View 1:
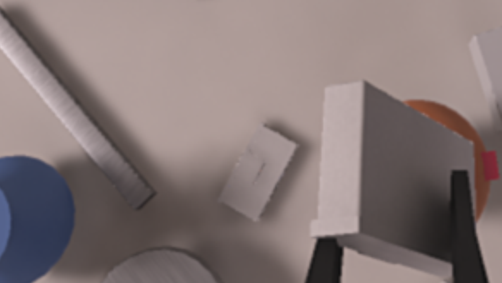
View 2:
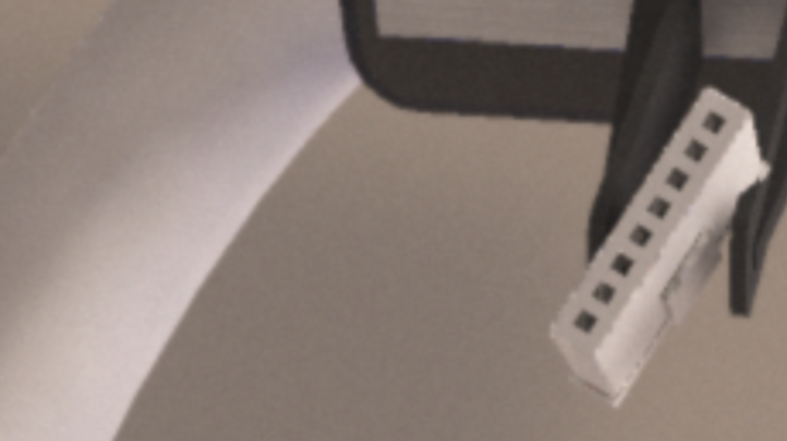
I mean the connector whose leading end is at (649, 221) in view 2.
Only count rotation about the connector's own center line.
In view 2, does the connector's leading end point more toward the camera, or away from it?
toward
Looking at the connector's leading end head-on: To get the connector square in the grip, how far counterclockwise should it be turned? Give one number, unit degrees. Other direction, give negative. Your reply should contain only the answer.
28.4
